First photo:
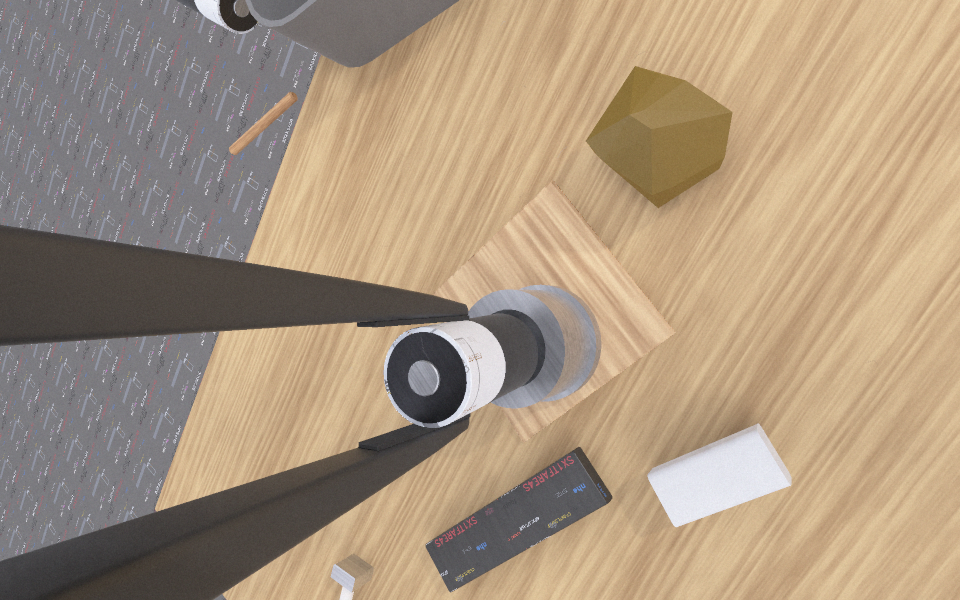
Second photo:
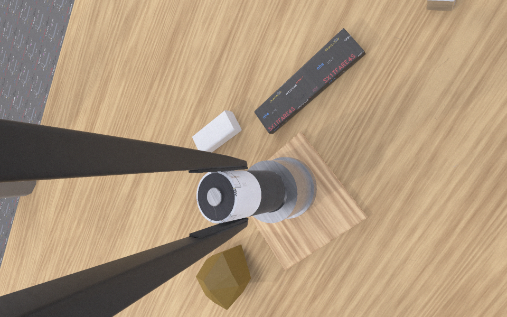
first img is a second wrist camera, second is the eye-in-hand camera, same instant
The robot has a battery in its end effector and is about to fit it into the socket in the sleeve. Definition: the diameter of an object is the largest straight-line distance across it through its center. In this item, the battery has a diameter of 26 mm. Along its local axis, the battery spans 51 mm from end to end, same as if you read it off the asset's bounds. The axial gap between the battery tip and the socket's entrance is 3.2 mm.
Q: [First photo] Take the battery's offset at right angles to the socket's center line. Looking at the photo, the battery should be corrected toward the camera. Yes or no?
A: Yes
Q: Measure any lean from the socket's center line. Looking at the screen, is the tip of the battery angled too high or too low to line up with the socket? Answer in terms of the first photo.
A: Too high
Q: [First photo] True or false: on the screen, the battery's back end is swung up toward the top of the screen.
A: False
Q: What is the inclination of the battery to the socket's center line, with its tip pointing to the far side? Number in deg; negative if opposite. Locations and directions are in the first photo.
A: 3
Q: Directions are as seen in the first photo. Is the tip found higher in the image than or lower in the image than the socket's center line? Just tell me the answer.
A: Lower
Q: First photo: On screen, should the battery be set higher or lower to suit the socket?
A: higher
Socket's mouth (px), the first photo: (508, 348)
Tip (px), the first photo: (501, 352)
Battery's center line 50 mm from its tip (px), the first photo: (425, 377)
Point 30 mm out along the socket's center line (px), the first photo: (463, 357)
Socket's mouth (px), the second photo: (267, 191)
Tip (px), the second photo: (267, 190)
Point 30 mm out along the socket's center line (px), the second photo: (243, 197)
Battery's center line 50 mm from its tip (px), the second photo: (215, 196)
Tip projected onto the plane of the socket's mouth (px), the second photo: (269, 190)
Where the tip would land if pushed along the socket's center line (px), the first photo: (506, 351)
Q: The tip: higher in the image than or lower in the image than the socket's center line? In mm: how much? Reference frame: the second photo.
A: Higher, 1 mm
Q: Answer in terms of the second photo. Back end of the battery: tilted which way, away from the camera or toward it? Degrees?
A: Away from the camera, 3°
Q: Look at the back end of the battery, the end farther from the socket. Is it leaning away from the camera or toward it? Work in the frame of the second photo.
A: Away
